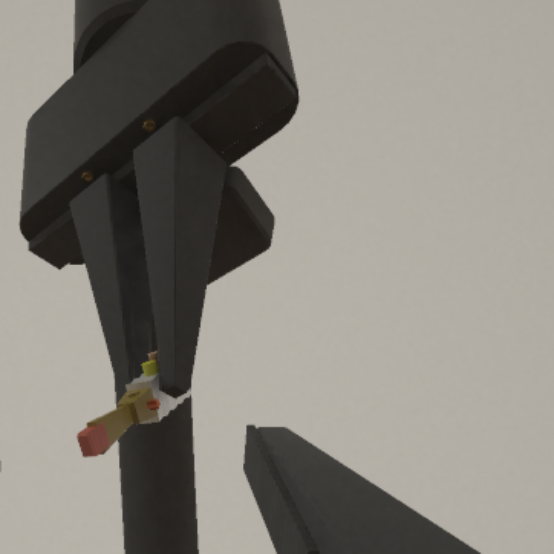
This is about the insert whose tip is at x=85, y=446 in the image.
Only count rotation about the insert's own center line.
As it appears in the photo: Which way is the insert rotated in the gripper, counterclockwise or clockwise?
Clockwise
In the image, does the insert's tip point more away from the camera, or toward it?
Toward
